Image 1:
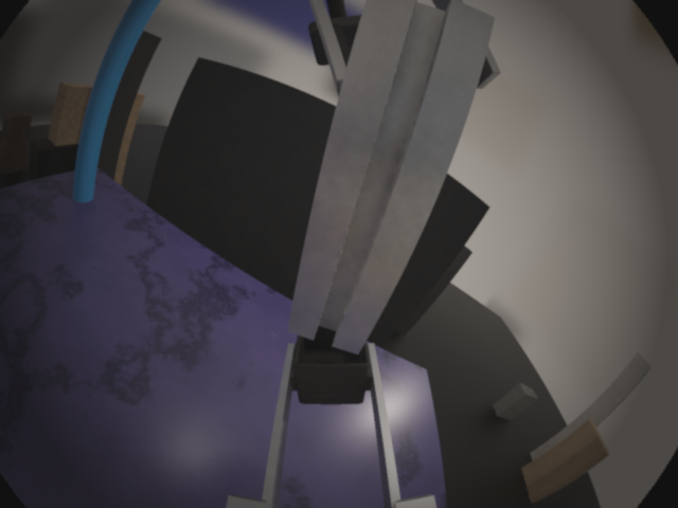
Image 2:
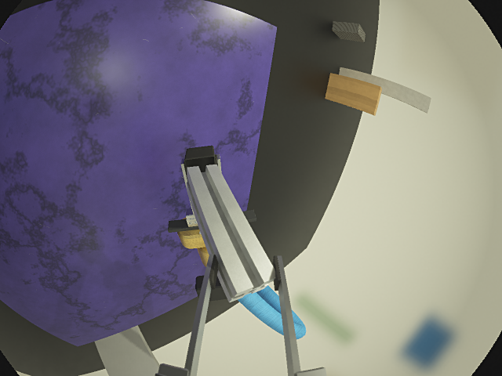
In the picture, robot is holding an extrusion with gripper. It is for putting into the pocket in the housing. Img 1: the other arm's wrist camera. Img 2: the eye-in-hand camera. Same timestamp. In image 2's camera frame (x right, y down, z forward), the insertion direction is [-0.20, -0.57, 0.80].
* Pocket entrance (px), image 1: (331,340)
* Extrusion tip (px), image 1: (330,317)
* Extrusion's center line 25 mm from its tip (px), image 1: (346,275)
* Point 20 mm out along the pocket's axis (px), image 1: (331,305)
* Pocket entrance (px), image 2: (201,170)
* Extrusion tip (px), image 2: (201,177)
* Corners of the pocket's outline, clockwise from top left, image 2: (185,160), (213,156), (216,181), (189,184)
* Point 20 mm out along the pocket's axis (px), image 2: (201,180)
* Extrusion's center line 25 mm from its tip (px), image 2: (208,194)
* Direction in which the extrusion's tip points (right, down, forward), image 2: [-0.42, -0.69, 0.59]
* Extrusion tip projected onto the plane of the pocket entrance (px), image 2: (201,171)
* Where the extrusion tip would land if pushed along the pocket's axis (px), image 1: (330,340)

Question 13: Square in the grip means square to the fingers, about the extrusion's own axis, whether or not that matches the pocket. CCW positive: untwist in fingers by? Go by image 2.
+15°

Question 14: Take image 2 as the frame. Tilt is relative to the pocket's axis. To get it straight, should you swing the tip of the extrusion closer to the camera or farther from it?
farther

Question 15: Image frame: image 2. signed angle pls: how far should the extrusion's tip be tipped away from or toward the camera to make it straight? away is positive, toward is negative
+11°

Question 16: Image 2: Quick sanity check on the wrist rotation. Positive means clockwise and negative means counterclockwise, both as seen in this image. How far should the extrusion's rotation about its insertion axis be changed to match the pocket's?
-11°

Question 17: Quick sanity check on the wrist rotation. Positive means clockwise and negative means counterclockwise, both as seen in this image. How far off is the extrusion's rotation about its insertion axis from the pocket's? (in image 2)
11°

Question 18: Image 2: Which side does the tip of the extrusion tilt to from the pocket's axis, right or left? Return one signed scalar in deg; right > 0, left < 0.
-15

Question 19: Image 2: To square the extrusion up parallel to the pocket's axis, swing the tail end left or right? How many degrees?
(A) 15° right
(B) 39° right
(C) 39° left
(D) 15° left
D
